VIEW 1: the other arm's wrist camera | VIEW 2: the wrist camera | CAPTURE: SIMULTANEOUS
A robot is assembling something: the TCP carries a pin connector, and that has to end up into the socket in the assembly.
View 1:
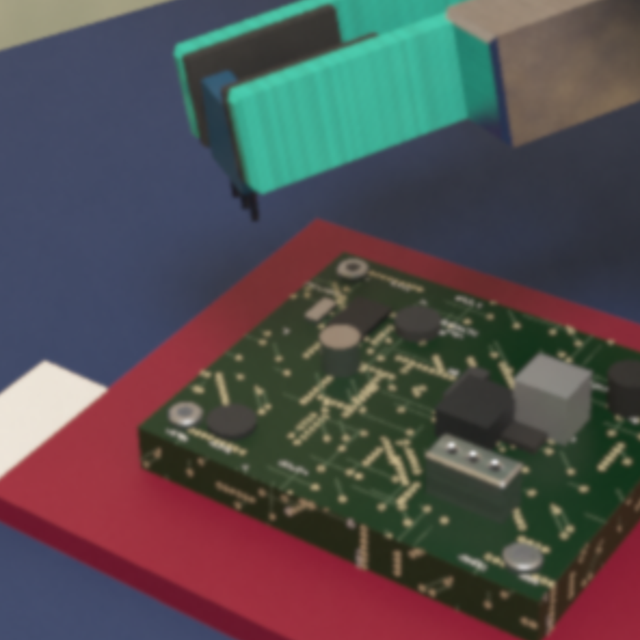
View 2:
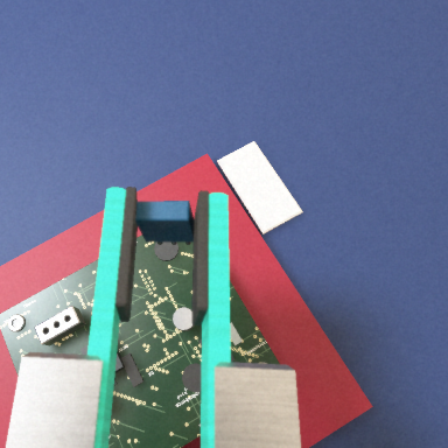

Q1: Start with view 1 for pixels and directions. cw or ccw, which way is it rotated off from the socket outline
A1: cw
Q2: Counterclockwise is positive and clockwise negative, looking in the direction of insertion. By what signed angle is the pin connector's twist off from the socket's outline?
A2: -31°
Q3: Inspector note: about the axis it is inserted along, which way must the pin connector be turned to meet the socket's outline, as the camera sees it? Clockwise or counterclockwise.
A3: counterclockwise
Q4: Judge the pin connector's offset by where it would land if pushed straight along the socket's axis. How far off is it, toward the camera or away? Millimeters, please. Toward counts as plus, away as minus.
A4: -25.0 mm
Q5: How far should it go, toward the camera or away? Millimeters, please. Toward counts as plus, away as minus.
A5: +25.0 mm
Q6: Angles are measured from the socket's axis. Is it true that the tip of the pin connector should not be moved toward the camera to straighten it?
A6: No
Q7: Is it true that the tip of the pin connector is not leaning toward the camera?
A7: Yes
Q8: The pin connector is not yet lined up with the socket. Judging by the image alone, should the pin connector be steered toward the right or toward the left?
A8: Toward the right
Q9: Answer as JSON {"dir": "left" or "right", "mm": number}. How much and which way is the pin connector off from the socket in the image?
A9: {"dir": "left", "mm": 32.2}
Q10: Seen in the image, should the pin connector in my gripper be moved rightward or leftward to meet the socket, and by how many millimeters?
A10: Rightward, 32.2 mm
